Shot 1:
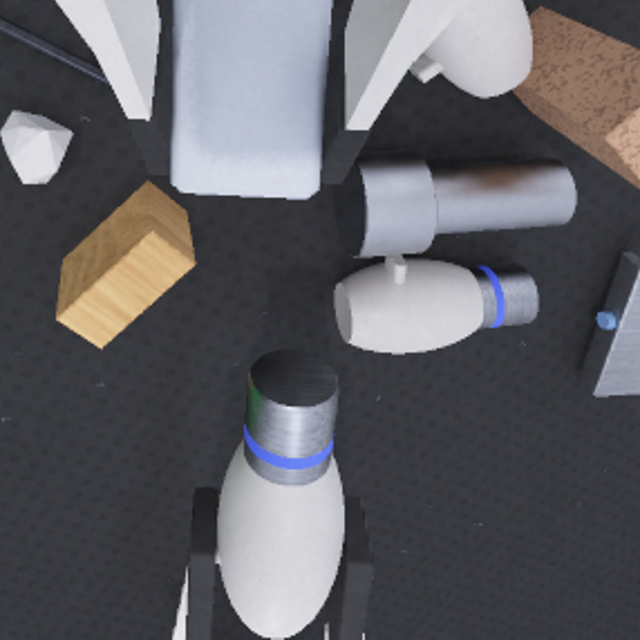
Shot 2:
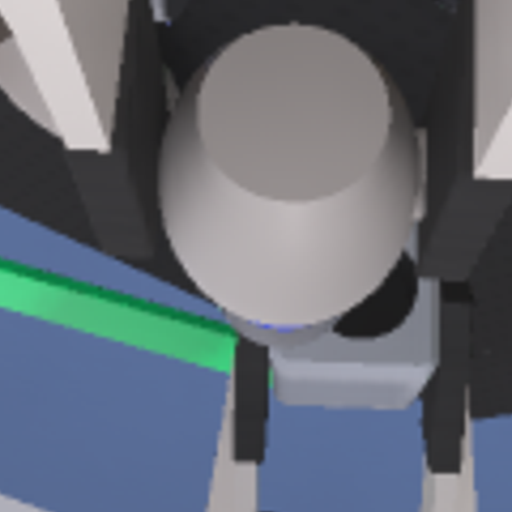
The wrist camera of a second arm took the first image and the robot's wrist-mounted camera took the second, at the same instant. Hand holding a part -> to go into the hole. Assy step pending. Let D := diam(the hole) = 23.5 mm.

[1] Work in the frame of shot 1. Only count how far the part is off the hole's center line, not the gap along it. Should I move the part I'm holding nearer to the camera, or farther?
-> I should move it farther.
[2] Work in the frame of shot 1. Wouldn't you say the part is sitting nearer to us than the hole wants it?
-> Yes
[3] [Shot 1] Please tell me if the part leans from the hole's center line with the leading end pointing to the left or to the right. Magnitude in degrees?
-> 1° right
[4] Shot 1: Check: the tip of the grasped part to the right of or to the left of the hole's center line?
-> right
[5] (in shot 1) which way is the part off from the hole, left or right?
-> right
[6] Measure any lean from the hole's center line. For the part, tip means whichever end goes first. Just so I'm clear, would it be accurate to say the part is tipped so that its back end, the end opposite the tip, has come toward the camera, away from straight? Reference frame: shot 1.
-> No
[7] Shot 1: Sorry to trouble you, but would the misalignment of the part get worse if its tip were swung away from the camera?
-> No
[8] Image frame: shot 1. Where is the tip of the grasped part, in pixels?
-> (293, 376)
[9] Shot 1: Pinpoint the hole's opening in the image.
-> (241, 171)
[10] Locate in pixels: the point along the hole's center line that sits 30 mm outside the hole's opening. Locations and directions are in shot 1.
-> (237, 280)
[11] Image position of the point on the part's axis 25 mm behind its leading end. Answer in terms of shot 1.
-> (286, 457)
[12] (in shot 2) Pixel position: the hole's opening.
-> (360, 282)
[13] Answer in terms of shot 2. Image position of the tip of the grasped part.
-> (282, 280)
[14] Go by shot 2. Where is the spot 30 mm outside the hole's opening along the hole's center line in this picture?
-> (369, 246)
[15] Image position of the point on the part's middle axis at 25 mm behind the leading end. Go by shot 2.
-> (285, 236)
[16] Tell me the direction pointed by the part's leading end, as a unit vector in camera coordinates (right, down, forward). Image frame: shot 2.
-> [0.00, 0.40, 0.92]
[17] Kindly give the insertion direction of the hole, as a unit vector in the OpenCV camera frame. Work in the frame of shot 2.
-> [0.02, 0.36, 0.93]
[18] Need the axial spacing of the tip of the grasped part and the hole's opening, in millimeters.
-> 49.7
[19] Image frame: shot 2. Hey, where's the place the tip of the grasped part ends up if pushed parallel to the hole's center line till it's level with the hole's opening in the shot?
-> (283, 334)
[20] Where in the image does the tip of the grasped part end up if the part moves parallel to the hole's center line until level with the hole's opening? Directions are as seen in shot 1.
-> (305, 191)
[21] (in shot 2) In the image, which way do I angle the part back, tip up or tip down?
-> Tip up
